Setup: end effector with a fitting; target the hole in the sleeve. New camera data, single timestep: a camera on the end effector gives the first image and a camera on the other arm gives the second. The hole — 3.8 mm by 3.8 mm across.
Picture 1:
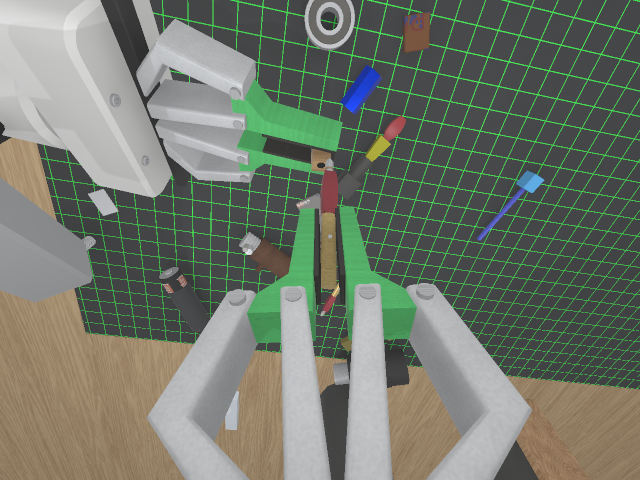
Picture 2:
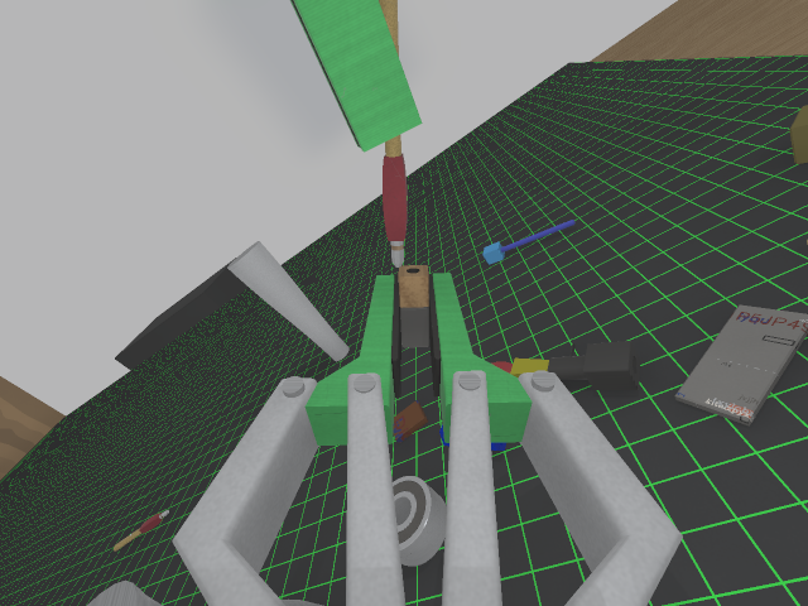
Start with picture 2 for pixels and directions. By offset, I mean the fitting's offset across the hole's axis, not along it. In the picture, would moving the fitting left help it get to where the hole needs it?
No

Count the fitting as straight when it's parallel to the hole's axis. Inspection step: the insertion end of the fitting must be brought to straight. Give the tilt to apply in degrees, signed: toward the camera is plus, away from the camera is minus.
2°

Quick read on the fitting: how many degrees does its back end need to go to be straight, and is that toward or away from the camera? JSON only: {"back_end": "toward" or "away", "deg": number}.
{"back_end": "away", "deg": 2}

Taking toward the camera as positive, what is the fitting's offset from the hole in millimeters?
-3.4 mm
